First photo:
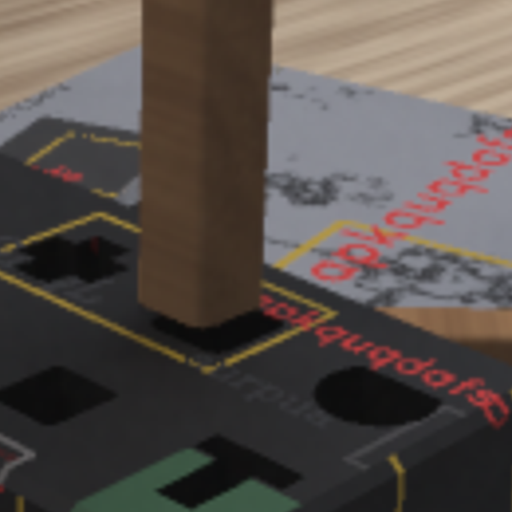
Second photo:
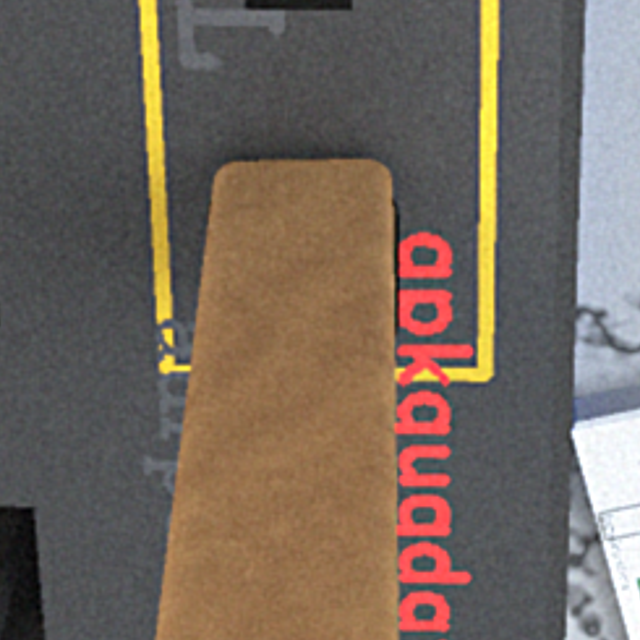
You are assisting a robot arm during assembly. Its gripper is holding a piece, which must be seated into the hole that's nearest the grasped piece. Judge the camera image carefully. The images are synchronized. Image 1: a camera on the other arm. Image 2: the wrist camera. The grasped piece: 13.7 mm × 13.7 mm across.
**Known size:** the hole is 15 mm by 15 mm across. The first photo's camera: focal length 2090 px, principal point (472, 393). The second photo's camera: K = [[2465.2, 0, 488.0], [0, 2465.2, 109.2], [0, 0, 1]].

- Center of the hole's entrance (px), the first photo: (217, 323)
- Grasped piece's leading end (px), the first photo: (199, 304)
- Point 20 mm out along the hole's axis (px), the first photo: (217, 195)
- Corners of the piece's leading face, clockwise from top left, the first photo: (132, 302), (199, 277), (266, 306), (200, 332)
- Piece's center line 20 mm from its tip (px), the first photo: (203, 175)
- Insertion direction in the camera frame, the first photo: [-0.06, 0.88, 0.47]
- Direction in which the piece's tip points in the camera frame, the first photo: [-0.08, 0.89, 0.44]
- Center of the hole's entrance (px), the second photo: (304, 268)
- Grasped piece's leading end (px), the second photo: (305, 236)
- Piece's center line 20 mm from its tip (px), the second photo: (297, 373)
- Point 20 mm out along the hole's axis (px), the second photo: (285, 406)
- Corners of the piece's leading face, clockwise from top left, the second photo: (212, 160), (391, 156), (394, 310), (220, 314)
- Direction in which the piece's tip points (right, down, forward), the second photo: [-0.04, -0.44, 0.90]
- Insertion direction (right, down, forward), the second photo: [0.00, -0.44, 0.90]
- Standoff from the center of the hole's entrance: 1.6 mm
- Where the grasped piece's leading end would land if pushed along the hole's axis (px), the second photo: (306, 226)
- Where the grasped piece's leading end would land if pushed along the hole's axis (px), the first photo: (199, 314)

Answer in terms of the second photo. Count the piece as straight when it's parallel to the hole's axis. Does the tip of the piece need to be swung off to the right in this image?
Yes.

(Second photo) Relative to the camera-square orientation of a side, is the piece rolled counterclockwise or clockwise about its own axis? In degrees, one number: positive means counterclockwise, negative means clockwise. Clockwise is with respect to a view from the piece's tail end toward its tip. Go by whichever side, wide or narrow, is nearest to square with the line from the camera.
5

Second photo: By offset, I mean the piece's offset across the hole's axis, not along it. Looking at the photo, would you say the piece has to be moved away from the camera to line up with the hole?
Yes

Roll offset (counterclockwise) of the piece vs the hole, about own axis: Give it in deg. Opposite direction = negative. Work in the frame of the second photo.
1

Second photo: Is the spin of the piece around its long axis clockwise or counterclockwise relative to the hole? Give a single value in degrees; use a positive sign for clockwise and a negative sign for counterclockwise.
-1
